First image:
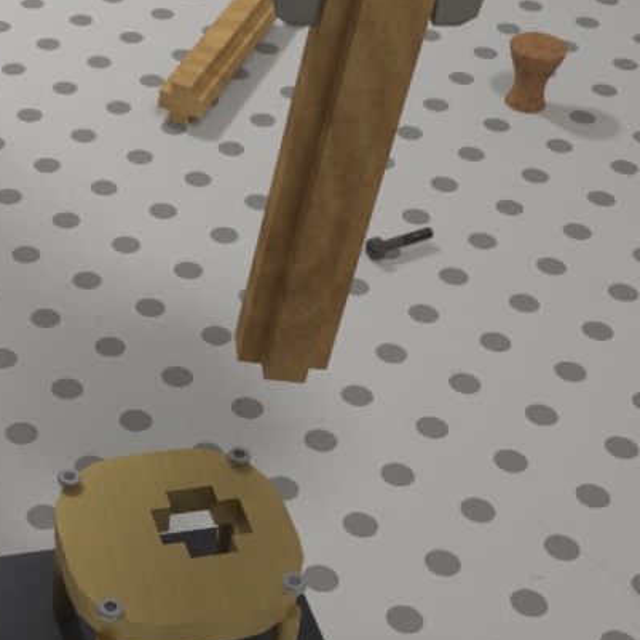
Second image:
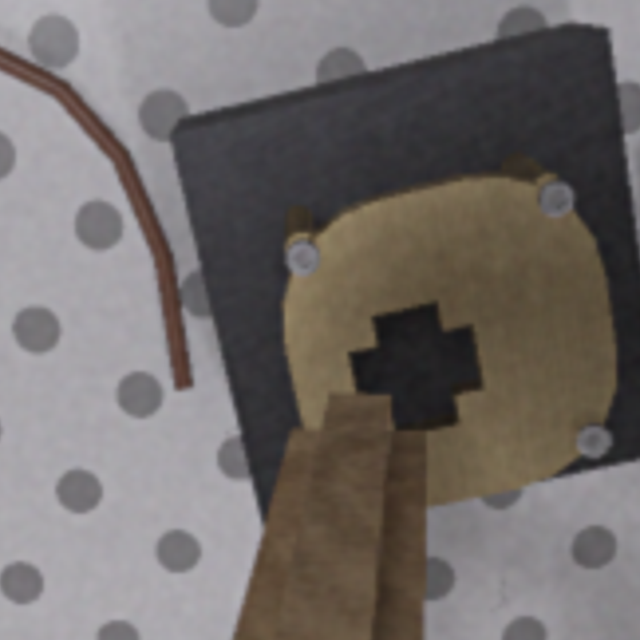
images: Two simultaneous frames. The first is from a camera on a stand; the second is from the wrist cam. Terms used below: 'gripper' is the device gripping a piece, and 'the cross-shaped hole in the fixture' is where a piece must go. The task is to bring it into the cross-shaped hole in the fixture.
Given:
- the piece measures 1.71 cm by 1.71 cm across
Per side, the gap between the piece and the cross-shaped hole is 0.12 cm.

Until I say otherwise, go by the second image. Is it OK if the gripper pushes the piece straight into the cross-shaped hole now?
No. Tilt the piece's back end 5° right, pivoting on its tip. Twist it 13° counterclockwise, as seen from its back end. Shift the piece 11.1 mm right and 1.3 mm toward the top of the picture. Then push it straight in.
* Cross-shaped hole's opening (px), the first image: [201, 521]
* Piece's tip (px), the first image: [279, 354]
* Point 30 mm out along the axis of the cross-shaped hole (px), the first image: [214, 414]
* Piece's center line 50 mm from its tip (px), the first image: [339, 130]
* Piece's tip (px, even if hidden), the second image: [358, 458]
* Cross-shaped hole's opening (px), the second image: [416, 370]
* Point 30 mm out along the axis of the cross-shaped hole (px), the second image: [434, 419]
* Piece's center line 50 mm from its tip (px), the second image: [338, 599]
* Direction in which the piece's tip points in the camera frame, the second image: [0.11, -0.40, 0.91]
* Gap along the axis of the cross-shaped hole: 44.9 mm
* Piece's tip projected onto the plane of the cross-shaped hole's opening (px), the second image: [343, 378]
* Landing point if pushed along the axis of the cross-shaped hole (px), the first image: [254, 518]
